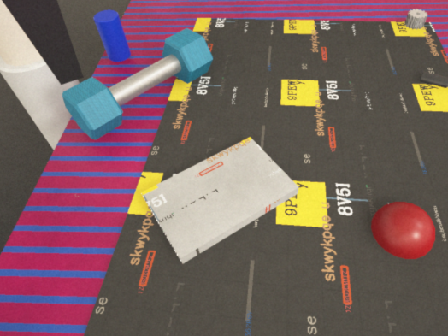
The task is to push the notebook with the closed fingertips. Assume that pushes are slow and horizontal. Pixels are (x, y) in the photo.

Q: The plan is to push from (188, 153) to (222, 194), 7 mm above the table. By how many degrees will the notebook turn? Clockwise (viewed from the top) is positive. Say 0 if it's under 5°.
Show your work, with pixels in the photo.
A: In the photo, it goes mostly down.
The center of mass is at (220, 193).
The push's line passes through the center of mass.
Pushing down, through the center of mass, slides it with almost no turn.
Answer: 0
